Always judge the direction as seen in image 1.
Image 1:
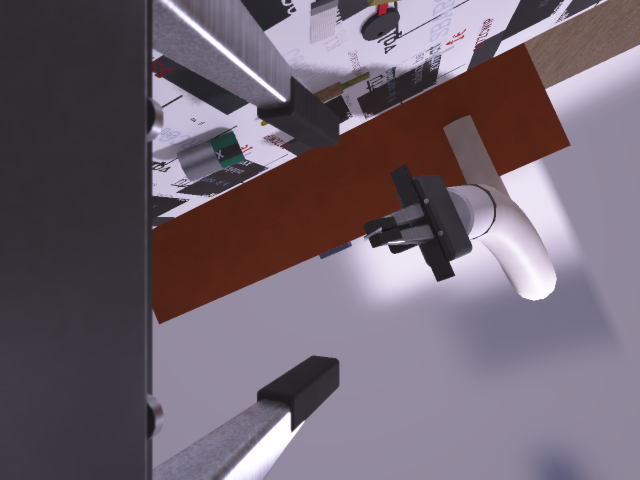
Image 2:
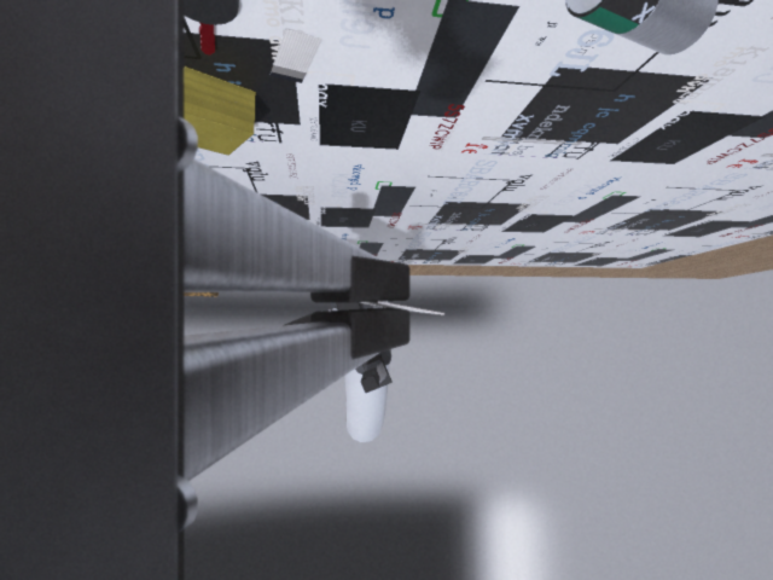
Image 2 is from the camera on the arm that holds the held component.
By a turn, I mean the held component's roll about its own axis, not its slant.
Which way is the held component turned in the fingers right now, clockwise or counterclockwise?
Counterclockwise
